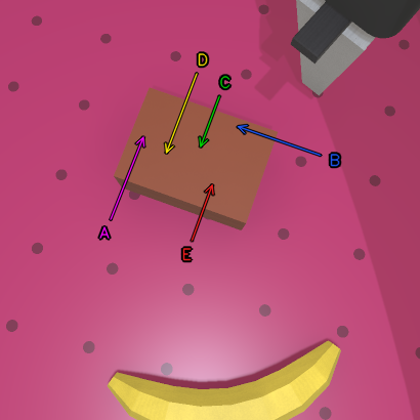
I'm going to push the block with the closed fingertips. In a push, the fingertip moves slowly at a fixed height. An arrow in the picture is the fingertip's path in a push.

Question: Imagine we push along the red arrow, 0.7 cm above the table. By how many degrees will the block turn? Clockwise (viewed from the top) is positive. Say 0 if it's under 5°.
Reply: -19
